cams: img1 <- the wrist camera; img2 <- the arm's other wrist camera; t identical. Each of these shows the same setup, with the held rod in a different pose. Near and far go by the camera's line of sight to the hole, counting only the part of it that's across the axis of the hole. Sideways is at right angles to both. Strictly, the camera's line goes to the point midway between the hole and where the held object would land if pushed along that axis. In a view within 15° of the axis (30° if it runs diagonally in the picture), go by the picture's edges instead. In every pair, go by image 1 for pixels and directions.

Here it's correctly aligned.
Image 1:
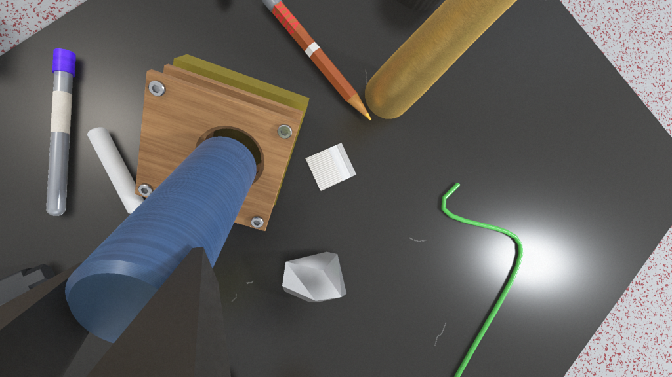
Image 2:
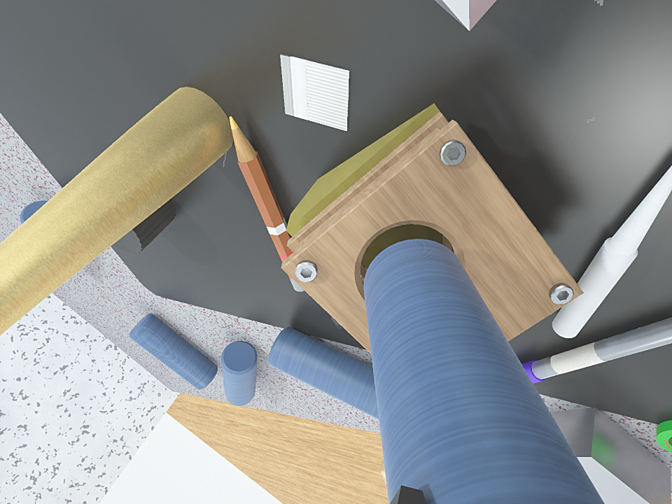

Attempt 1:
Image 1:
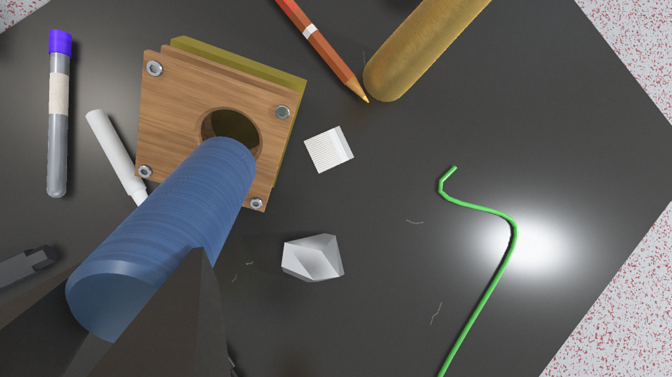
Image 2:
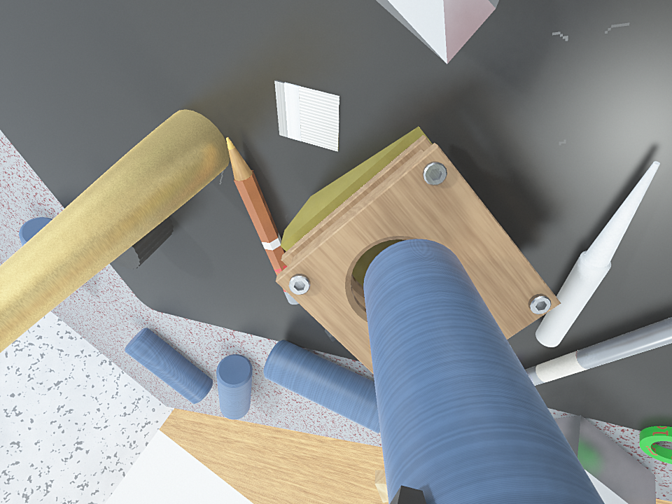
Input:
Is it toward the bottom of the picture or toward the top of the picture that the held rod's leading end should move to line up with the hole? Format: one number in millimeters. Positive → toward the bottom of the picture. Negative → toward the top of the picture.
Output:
-7
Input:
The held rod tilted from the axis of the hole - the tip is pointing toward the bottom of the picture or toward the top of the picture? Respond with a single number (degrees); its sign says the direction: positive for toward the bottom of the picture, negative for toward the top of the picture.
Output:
2.0
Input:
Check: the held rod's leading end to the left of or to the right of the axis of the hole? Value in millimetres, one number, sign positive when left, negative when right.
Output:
-1
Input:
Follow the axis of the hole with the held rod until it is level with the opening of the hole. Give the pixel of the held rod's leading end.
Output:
(232, 153)

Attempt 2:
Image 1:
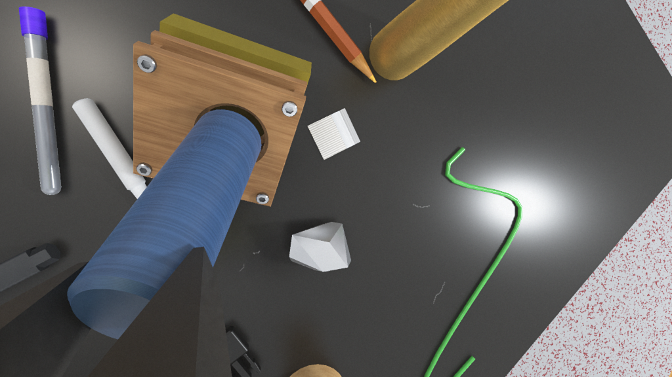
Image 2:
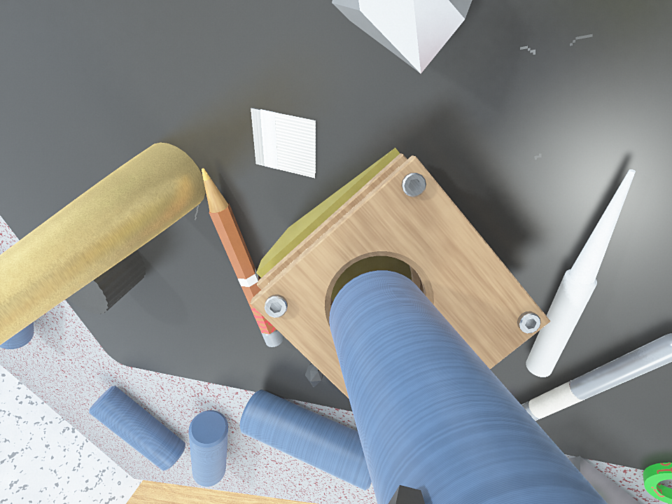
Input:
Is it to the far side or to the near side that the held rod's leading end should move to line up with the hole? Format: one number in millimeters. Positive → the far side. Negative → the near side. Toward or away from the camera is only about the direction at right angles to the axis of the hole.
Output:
2
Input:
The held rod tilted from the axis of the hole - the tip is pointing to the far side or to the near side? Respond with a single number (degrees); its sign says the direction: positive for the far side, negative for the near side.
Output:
-2.6
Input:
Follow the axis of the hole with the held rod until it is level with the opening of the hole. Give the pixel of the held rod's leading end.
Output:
(231, 133)

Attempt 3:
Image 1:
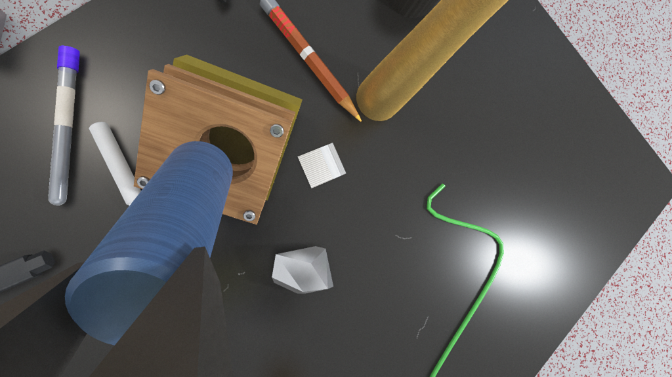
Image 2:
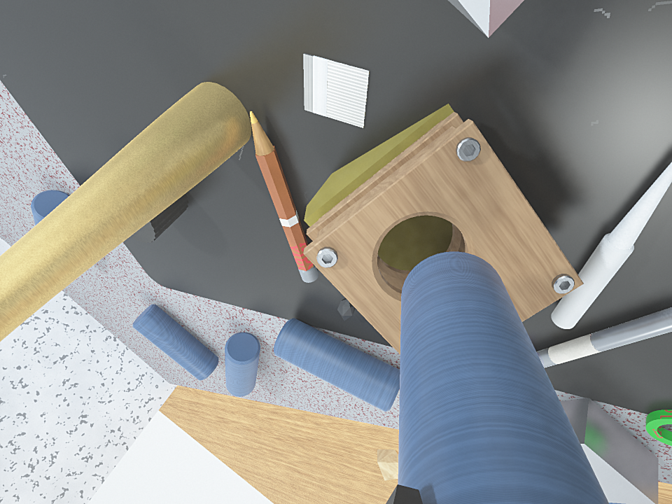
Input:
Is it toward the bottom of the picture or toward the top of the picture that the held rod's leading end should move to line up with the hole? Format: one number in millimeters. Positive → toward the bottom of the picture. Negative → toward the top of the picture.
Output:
0
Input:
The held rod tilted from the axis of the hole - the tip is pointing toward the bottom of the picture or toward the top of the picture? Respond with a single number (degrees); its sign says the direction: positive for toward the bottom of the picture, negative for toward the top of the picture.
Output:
1.6
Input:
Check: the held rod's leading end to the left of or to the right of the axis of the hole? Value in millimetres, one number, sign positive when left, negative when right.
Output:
6
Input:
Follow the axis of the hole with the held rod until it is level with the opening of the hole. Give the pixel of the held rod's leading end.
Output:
(212, 155)

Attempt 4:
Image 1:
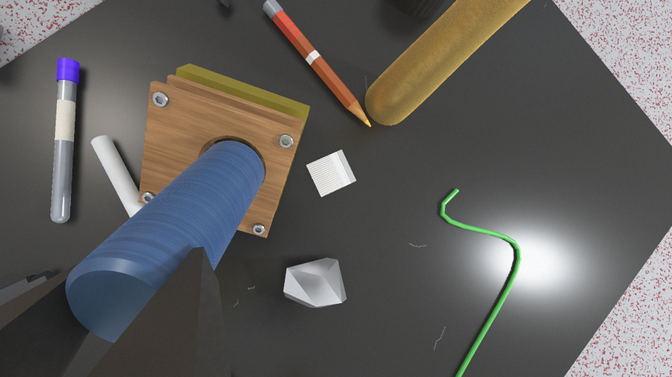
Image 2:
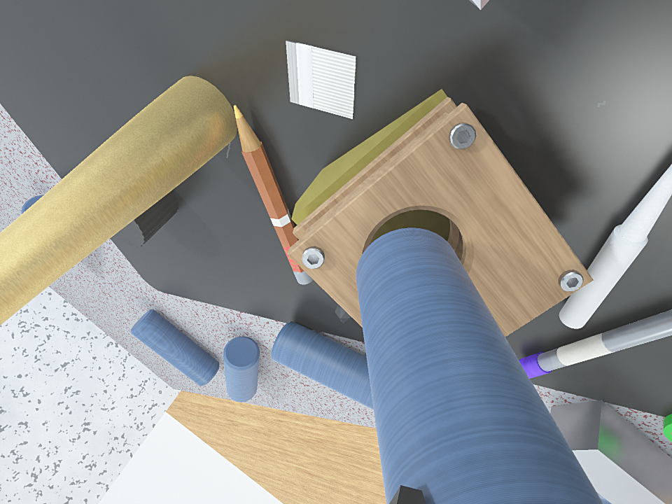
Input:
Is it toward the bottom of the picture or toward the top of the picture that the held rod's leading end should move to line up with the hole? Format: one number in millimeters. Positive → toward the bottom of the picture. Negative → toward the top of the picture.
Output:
3
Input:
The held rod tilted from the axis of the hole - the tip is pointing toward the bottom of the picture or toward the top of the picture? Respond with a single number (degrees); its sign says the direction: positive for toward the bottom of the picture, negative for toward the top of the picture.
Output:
1.7
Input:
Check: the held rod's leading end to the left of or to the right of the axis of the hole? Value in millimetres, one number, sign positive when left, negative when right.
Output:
-4
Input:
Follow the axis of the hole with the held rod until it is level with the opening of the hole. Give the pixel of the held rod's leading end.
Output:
(238, 162)
